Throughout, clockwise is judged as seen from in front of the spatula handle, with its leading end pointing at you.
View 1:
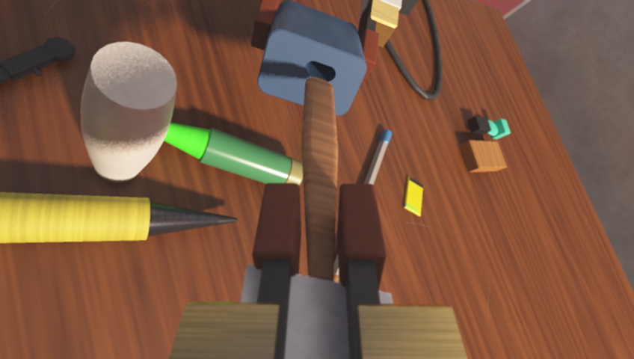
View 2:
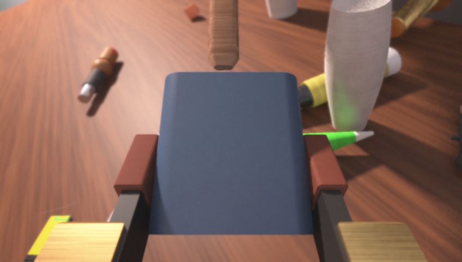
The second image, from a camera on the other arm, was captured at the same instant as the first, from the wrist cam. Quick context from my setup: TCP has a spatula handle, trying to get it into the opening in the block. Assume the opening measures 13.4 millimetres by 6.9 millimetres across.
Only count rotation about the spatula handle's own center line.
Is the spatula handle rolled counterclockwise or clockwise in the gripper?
counterclockwise

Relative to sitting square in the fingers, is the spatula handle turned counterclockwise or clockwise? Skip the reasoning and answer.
counterclockwise
